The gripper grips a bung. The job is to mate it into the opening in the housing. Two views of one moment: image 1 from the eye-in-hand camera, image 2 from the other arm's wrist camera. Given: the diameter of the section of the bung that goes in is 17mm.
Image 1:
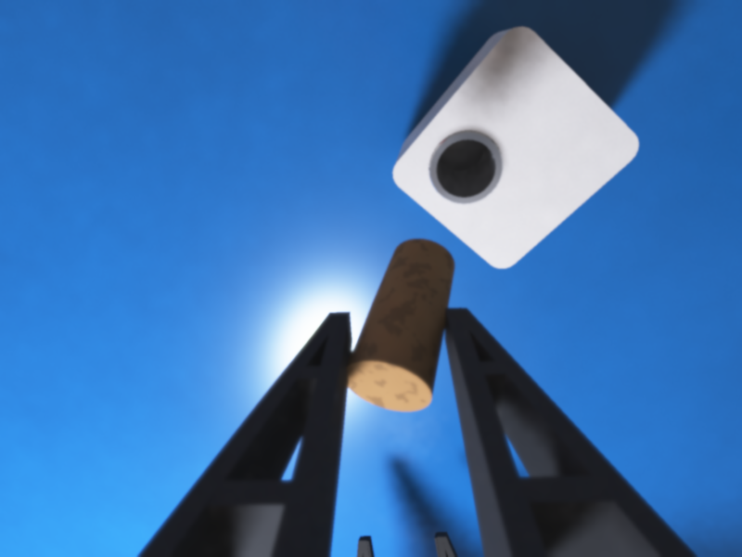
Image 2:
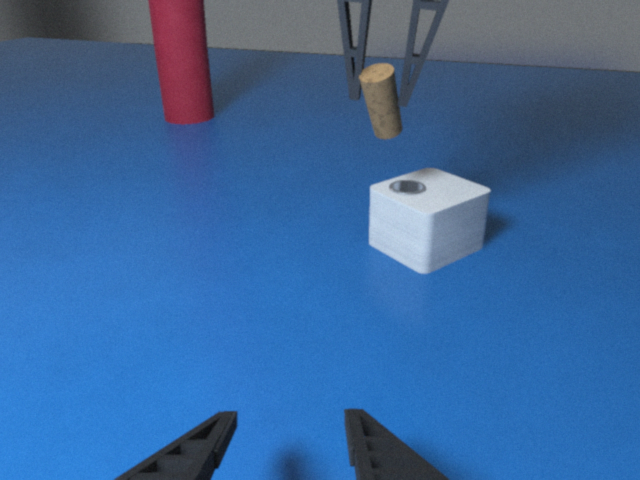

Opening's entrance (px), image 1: (465, 169)
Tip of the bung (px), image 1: (423, 262)
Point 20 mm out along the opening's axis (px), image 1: (469, 187)
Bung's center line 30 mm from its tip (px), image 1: (393, 363)
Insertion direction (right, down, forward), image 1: [0.13, -0.45, 0.88]
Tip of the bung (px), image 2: (388, 130)
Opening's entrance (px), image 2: (407, 186)
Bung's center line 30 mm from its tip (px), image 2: (378, 82)
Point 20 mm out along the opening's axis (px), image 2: (409, 154)
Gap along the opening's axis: 37.9 mm
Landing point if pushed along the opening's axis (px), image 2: (385, 194)
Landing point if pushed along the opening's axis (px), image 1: (426, 212)

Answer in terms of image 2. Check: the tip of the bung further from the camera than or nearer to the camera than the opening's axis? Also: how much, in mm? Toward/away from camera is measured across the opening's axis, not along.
Nearer, 13.0 mm

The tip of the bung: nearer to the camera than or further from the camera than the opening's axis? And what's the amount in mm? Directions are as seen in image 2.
Nearer, 13.0 mm

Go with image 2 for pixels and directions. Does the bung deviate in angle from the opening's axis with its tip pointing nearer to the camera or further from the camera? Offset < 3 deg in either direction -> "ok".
Further

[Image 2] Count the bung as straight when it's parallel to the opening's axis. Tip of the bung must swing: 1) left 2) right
1

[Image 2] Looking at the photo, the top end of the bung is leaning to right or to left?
left

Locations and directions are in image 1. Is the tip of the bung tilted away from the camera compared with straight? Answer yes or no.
no

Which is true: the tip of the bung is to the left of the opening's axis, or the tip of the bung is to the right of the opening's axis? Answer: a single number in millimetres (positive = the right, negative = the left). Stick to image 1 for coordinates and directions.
-12.6

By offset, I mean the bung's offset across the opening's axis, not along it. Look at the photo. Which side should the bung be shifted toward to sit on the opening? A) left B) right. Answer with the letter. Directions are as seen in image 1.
B
